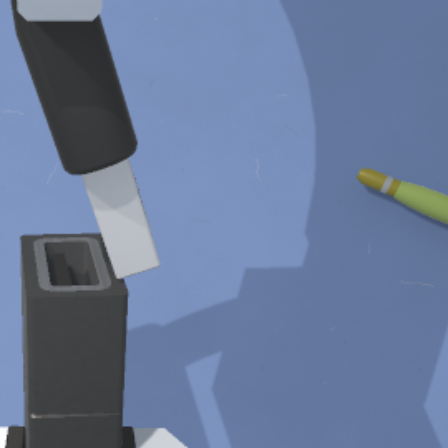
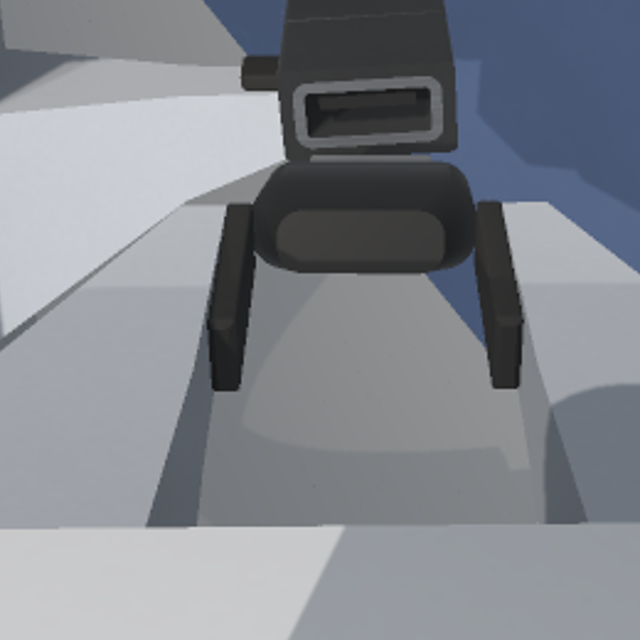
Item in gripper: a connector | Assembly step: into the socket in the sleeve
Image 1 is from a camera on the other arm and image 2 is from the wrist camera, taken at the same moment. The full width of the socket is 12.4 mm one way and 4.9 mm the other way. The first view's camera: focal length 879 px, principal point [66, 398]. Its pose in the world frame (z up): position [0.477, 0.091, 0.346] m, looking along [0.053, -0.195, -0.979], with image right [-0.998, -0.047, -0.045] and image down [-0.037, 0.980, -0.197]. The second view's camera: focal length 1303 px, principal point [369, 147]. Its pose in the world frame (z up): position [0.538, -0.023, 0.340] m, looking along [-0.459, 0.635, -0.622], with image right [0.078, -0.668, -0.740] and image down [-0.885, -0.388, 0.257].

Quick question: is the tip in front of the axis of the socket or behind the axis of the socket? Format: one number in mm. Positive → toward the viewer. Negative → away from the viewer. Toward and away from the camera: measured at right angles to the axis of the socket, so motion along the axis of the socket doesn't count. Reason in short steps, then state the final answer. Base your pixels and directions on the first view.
The first view: tip at [133, 250], socket at [70, 262]
The second view: tip at [371, 176], socket at [368, 112]
Let g be the gap along the axis, d the offset away from the first view's camera, and s the offset to the right in the first view
s ≈ 6.5 mm
In the first view it looks 1.3 mm out along the axis: 0.93 g + 0.37 d - 0.01 s = 1.3
In the second view it looks 0.2 mm across the axis (right is positive): 1.0 d - 0.07 s = 0.2
Solving: g = 1.2 mm, d = 0.7 mm
Answer: -0.7

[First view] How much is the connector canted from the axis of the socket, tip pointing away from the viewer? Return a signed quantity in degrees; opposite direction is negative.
3

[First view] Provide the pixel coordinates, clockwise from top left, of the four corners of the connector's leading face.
[109, 235], [148, 222], [161, 267], [117, 281]

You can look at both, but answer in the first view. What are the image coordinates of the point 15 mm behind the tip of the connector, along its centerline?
[88, 110]

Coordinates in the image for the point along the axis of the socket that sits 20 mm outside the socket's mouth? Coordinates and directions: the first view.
[72, 59]

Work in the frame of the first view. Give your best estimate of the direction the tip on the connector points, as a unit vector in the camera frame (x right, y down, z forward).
[0.32, 0.79, 0.51]

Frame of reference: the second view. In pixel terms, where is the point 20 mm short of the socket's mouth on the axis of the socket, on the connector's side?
[370, 215]

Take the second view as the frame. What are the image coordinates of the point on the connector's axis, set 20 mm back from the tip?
[365, 215]

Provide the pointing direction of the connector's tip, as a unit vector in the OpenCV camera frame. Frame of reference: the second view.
[0.03, -0.14, 0.99]

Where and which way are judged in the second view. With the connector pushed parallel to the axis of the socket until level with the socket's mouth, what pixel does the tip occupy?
[371, 170]

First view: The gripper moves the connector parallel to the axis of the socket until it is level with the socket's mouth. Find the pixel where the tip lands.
[133, 261]

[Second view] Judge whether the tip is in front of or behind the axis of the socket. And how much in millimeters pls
6.6 mm behind

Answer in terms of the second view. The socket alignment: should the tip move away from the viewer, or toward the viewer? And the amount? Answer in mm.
6.6 mm toward
